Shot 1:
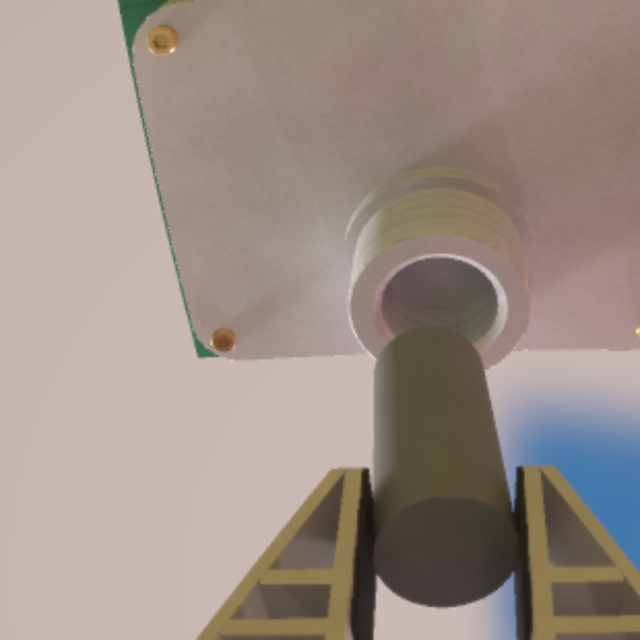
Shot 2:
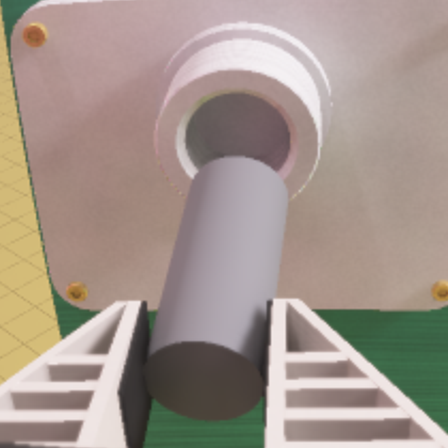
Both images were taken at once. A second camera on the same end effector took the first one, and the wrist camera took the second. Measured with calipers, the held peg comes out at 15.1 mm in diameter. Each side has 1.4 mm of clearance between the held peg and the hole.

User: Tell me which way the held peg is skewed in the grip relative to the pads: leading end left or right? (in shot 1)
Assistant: left

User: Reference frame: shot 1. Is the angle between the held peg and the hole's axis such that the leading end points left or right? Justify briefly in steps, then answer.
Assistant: Leading end at (429, 376)
30 mm back along its center line: (442, 511)
If it were straight, that would be at (428, 543)
The difference has a component of 14.5 px right
At about 9.06 px/mm, that's 14.5 / 9.06 = 1.6 mm
Its back end leans asin(1.6 / 30) = 3° that way, so its leading end points left
Final answer: left

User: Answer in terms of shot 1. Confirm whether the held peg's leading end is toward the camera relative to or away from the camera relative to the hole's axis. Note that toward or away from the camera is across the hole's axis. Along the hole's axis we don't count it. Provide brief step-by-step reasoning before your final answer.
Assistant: Shot 1: leading end at (429, 376), hole at (439, 311)
Shot 2: leading end at (238, 196), hole at (236, 144)
Let g be the gap along the axis, d the offset away from shot 1's camera, and s the offset to the right in shot 1
s ≈ -1.5 mm
In shot 1 it looks 8.9 mm out along the axis: 0.56 g + 0.83 d + 0.01 s = 8.9
In shot 2 it looks 7.8 mm out along the axis: 0.43 g - 0.89 d + 0.15 s = 7.8
Solving: g = 17.1 mm, d = -0.8 mm
Final answer: toward

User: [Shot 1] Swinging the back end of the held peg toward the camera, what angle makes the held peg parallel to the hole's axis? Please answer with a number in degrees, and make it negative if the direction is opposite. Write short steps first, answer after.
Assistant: If it were straight, the held peg would be seen about 39° from end-on
It's seen about 29° from end-on
Its back end leans 39 - 29 = 10° toward the camera, so its leading end points away from the camera
Final answer: -10
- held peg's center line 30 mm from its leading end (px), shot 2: (210, 340)
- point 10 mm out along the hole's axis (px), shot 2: (232, 171)
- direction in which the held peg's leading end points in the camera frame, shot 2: [0.07, -0.77, 0.63]
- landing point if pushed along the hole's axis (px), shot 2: (246, 149)
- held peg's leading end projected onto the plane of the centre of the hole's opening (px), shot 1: (429, 306)
